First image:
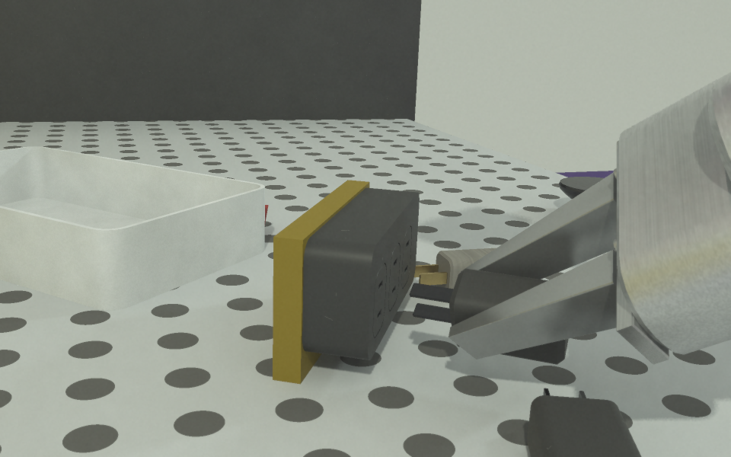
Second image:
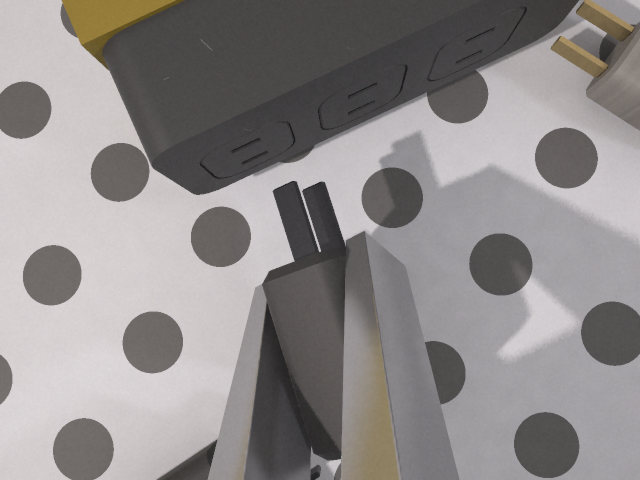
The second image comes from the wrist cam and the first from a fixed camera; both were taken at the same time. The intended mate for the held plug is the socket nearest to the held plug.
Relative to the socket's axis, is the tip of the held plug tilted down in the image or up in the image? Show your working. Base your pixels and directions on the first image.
Tip at (413, 299)
20 mm back along its center line: (460, 307)
If it were straight, that would be at (461, 305)
The difference has a component of 2.1 px down in the image
At about 2.5 px/mm, that's 2.1 / 2.5 = 0.8 mm
Its tail end leans asin(0.8 / 20) = 2° that way, so its tip points up in the image
Answer: up
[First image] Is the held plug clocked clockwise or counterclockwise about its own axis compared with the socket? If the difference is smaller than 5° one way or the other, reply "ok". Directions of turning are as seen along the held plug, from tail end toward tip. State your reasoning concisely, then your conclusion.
Across its tip, its midline runs from (410, 305) to (415, 294)
Matched to the socket, that would run from (410, 302) to (415, 297)
So it's rolled about 30° counterclockwise
Answer: counterclockwise
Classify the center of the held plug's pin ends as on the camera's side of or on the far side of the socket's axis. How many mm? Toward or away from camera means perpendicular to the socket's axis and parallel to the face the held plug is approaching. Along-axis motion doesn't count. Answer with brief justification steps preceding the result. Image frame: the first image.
The first image: tip at (413, 299), socket at (379, 300)
The second image: tip at (299, 185), socket at (250, 152)
Let g be the gap along the axis, d the offset away from the first image's camera, and s the offset downward in the first image
s ≈ -1.8 mm
In the first image it looks 13.5 mm out along the axis: 0.98 g + 0.19 d = 13.5
In the second image it looks 7.4 mm across the axis (right is positive): 0.95 d - 0.32 s = 7.4
Solving: g = 12.4 mm, d = 7.2 mm
Answer: 7.2 mm to the far side
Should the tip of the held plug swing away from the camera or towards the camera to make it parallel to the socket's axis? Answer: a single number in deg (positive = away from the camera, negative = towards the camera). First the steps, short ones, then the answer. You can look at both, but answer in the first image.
If it were straight, the held plug would be seen about 82° from end-on
It's seen about 75° from end-on
Its tail end leans 82 - 75 = 7° towards the camera, so its tip points away from the camera
Answer: -7
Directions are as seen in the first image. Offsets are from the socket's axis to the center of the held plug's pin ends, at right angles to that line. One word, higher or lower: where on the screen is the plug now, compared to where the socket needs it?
higher
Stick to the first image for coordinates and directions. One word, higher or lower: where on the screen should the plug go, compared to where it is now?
lower
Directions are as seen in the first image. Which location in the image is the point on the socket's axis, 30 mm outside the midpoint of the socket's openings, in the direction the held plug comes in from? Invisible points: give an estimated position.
(454, 309)
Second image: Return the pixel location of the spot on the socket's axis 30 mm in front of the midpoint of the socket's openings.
(301, 263)
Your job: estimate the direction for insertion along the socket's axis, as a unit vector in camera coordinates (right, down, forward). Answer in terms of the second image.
[-0.42, -0.90, 0.10]
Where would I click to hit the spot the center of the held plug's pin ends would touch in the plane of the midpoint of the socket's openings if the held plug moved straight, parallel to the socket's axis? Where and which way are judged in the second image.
(278, 140)
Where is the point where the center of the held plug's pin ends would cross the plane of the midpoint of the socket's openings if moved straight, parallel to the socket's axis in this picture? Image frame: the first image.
(383, 296)
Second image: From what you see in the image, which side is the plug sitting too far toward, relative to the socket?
The right
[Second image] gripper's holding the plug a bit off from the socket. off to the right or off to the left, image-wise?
to the right
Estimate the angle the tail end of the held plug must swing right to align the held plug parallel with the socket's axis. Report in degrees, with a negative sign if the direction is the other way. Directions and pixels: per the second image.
7
